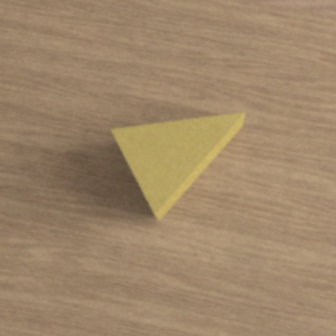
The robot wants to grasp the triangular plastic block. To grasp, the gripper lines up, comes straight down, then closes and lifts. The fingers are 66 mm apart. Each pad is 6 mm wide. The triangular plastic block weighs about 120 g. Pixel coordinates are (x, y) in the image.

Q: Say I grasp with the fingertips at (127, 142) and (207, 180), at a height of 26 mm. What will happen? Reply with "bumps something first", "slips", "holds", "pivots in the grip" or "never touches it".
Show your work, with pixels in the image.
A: Way in: a finger hits the triangular plastic block at (122, 131).
Answer: bumps something first
